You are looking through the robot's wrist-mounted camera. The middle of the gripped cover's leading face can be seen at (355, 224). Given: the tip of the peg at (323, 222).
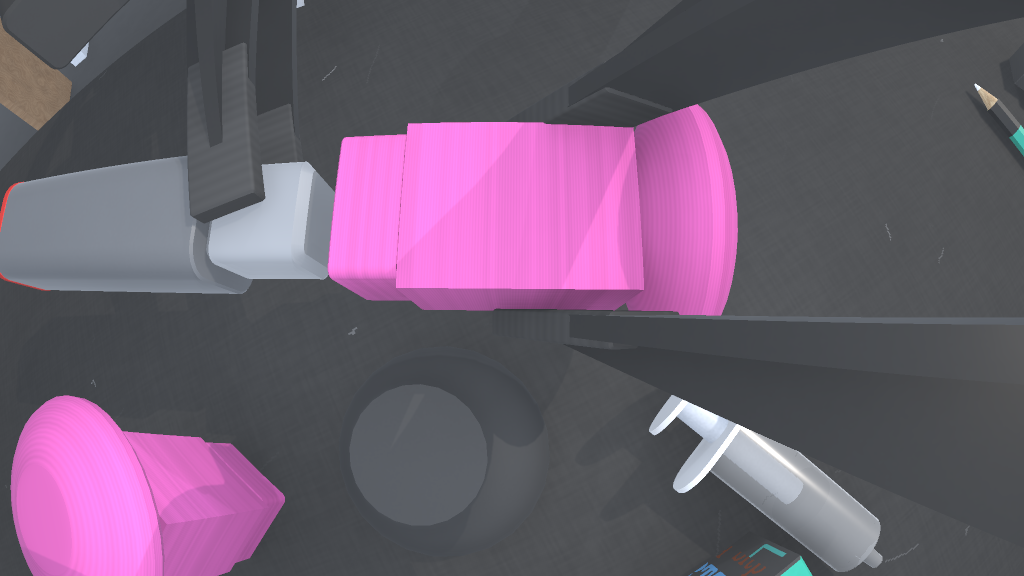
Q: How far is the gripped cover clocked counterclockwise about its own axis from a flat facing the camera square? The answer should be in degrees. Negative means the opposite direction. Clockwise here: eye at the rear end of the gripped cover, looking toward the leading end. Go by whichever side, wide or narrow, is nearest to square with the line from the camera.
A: -17.8
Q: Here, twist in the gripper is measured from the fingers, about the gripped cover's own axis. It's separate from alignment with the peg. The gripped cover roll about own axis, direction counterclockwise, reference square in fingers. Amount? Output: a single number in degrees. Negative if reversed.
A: -8.6
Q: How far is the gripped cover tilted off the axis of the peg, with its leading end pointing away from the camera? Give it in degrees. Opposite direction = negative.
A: -0.1
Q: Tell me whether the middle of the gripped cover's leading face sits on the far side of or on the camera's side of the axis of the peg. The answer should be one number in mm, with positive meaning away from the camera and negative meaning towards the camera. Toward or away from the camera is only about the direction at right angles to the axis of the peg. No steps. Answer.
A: -0.7
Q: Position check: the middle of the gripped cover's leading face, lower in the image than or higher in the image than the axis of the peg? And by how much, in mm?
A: lower, 0.5 mm
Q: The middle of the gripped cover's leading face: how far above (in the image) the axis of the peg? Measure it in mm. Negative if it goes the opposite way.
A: -0.5
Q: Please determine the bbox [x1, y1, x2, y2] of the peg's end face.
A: [303, 168, 340, 271]
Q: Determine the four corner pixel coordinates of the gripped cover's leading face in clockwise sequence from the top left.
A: (342, 133), (377, 186), (368, 301), (326, 276)
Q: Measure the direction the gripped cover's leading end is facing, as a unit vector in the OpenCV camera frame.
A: [-1.00, -0.01, 0.00]
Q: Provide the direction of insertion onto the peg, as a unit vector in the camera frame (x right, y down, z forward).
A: [-1.00, -0.01, 0.00]
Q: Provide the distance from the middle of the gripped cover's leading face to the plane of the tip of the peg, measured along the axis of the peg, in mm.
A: 7.7 mm
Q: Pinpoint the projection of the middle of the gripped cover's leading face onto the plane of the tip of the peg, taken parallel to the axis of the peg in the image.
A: (322, 225)
